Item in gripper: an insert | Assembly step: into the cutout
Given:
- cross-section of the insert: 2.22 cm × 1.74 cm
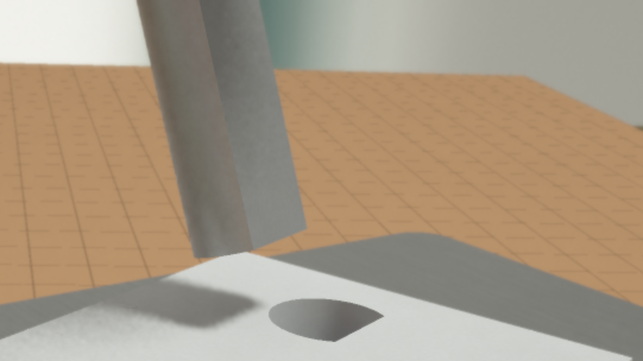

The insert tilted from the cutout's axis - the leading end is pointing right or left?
Right
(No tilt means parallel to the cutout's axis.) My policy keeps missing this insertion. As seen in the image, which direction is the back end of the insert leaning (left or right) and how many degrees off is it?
Left, 18 degrees
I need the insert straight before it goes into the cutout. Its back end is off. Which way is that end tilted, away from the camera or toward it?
Away from the camera.
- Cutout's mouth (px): [329, 319]
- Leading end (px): [252, 243]
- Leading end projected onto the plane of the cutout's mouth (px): [245, 315]
